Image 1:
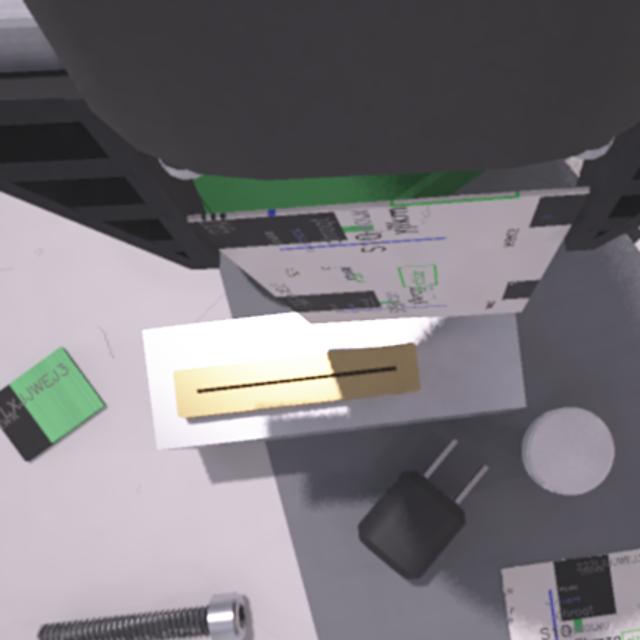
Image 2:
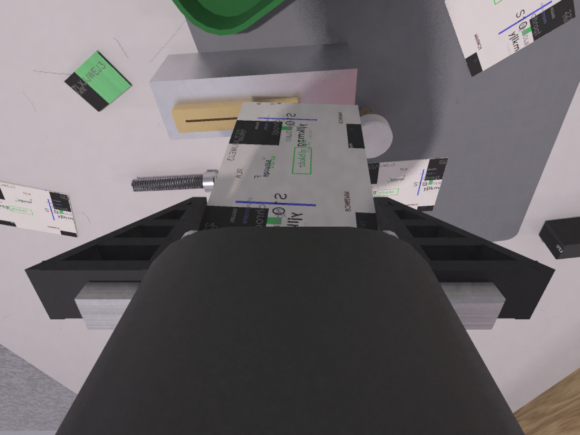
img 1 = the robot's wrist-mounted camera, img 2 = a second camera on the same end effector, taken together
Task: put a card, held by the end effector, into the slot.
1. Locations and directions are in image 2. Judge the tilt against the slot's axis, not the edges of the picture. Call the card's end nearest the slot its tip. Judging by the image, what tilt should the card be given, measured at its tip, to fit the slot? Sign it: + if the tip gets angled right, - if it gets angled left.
-4°
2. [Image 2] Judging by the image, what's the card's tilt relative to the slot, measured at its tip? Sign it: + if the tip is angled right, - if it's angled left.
4°
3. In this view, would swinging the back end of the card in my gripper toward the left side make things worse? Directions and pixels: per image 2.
Yes
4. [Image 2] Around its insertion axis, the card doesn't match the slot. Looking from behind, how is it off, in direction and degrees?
Clockwise by 4°
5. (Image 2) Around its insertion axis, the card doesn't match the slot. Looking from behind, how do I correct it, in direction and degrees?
Counter-clockwise by 4°
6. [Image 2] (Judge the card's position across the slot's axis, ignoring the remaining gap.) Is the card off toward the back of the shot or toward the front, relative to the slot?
Toward the front
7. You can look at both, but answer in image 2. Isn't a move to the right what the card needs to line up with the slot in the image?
No
